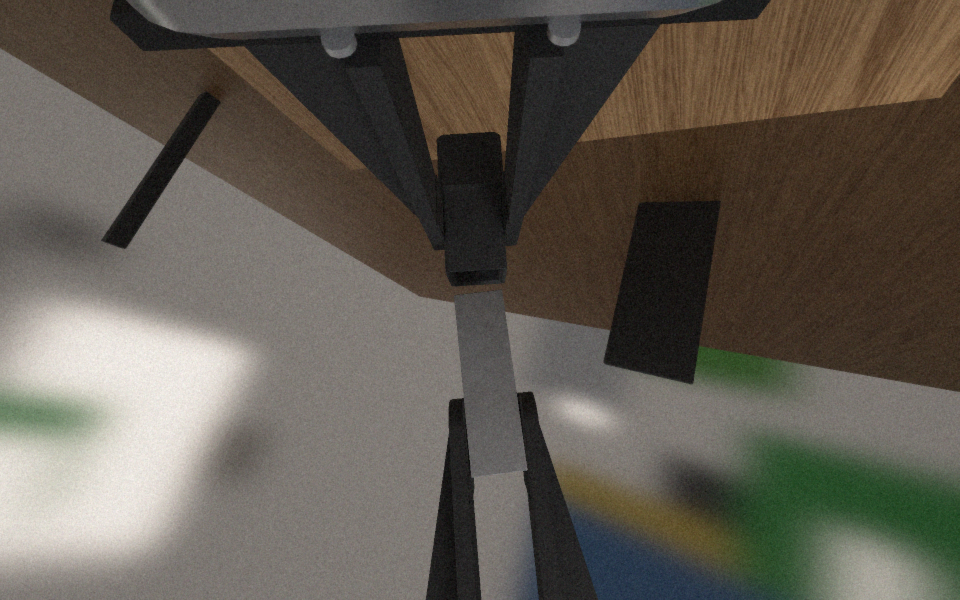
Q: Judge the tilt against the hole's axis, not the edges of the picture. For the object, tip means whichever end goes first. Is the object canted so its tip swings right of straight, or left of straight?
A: Left

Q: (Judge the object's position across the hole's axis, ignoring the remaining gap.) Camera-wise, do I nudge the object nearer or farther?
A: farther

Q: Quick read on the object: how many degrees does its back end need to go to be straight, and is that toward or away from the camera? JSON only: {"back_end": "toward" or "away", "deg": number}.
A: {"back_end": "away", "deg": 5}

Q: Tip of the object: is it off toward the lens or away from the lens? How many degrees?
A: Away from the lens, 5°
